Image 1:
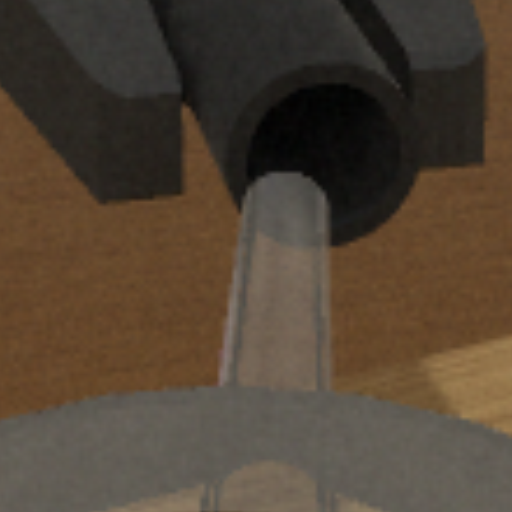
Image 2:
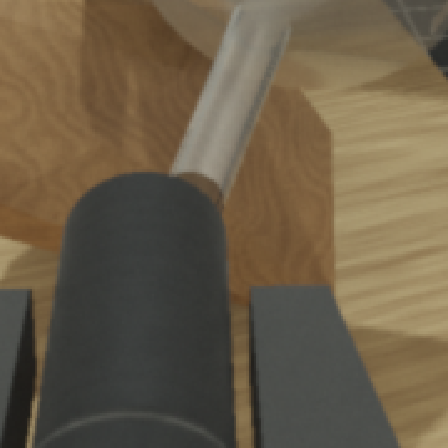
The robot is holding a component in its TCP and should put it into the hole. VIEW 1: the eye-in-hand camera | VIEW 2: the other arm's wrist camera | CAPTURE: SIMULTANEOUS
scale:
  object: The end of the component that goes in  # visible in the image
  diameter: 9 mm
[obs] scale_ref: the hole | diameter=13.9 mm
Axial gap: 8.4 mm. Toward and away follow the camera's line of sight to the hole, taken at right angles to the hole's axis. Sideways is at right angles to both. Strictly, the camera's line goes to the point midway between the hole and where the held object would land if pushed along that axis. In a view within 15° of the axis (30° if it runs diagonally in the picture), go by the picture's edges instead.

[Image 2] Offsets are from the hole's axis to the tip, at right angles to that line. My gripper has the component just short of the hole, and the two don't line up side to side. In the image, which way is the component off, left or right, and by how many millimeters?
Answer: Right, 5.3 mm

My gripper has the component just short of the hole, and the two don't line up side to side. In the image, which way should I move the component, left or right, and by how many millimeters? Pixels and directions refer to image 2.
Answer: Left, 5.3 mm

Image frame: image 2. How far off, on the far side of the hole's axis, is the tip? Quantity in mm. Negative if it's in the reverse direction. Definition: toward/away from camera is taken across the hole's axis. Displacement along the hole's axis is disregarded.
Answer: 0.5

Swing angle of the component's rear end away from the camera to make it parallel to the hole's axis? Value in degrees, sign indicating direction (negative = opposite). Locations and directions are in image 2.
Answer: -1
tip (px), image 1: (285, 210)
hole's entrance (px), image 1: (324, 157)
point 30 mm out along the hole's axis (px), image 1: (412, 312)
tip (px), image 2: (193, 198)
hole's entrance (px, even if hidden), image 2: (145, 241)
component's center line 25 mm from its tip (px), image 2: (235, 90)
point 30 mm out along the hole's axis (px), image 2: (152, 94)
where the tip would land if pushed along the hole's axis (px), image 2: (194, 245)
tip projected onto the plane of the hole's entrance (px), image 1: (265, 170)

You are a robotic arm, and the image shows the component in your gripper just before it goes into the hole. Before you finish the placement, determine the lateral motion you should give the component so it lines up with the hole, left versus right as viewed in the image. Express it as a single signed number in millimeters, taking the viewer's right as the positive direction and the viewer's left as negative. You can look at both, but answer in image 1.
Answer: +5.1 mm

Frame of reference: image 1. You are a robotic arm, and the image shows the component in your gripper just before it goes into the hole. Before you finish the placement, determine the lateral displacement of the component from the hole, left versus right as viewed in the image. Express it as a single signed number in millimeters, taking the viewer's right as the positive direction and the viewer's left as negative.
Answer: -5.1 mm
